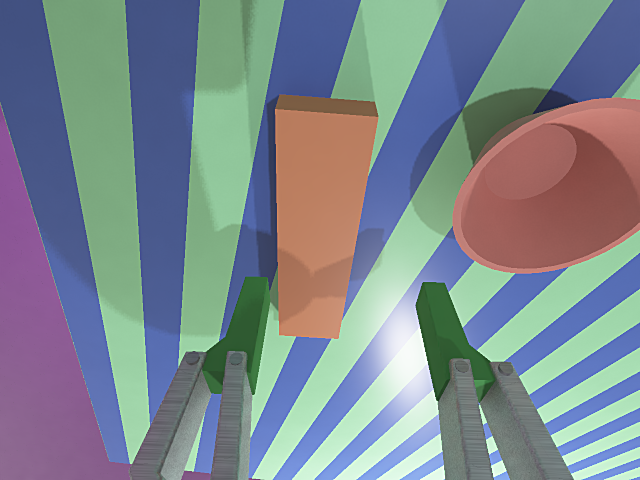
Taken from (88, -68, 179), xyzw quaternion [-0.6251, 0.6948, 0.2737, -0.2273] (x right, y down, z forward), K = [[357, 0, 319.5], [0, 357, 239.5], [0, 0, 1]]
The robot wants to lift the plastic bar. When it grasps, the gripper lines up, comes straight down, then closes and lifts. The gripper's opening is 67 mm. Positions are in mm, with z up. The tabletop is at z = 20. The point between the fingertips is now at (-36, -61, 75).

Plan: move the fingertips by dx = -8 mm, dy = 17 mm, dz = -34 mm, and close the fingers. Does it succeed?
No

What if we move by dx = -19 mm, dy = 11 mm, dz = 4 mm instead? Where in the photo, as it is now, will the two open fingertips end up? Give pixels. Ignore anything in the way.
(253, 324) and (393, 328)

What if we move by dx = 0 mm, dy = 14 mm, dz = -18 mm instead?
(245, 263) and (382, 267)

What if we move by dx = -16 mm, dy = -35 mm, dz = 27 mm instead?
(352, 361) and (515, 367)

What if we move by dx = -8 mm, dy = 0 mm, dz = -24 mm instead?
(278, 263) and (409, 268)
